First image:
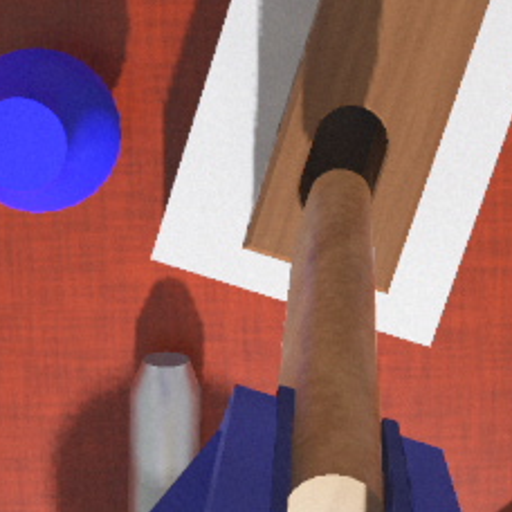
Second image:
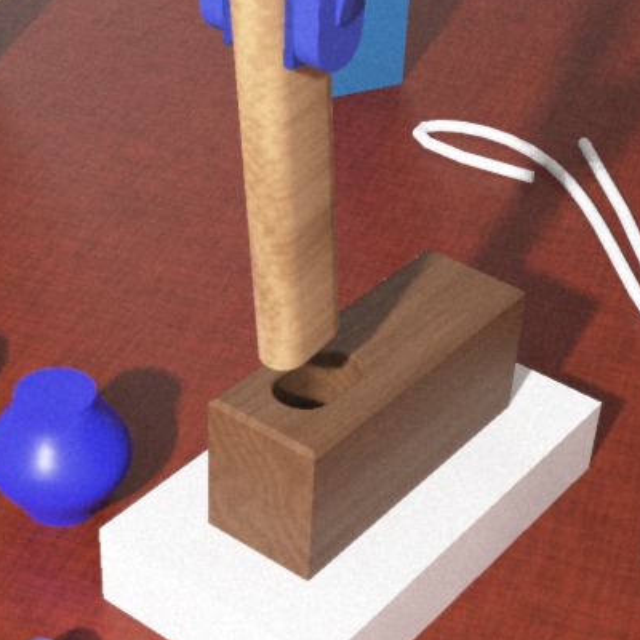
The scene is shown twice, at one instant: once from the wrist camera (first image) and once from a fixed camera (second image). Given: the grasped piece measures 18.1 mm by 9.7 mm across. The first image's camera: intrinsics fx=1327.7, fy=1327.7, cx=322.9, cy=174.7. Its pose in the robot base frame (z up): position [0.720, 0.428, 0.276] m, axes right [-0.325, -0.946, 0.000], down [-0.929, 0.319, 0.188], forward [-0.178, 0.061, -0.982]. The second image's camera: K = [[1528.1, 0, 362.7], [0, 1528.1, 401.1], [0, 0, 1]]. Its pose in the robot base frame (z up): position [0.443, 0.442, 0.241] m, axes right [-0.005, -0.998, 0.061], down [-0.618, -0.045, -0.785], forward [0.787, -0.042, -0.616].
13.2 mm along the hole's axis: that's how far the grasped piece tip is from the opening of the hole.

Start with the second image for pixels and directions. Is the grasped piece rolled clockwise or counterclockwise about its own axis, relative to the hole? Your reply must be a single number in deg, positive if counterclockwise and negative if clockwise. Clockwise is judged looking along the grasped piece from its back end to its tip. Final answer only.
0
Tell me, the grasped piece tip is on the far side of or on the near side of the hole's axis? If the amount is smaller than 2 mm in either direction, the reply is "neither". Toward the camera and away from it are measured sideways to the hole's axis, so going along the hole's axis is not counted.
Near side
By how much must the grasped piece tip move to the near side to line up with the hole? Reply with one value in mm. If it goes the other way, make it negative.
-6
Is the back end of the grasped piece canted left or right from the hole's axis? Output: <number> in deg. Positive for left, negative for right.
4
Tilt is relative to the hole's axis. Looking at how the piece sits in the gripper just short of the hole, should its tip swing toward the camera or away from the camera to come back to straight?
Its tip should swing 8° toward the camera.
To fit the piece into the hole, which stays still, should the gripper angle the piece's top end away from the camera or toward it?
Angle the top end 8 degrees away from the camera.
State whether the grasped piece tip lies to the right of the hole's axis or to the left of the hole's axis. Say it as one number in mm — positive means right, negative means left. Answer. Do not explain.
-4
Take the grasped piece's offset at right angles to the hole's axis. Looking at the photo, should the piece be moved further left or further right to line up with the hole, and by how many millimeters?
Further right, 4 mm
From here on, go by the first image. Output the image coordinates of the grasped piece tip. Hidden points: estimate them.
(331, 222)
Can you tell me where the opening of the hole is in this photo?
(343, 166)
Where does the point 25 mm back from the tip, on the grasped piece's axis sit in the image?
(329, 288)
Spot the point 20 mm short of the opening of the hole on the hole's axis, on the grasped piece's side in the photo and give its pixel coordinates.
(345, 190)
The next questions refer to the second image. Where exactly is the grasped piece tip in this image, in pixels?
(298, 339)
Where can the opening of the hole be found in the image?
(317, 378)
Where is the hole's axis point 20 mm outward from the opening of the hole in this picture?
(322, 294)
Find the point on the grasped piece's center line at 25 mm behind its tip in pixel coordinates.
(293, 237)
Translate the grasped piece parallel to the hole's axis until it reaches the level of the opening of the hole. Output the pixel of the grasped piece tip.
(296, 394)
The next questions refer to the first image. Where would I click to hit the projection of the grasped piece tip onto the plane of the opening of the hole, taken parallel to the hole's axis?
(331, 204)
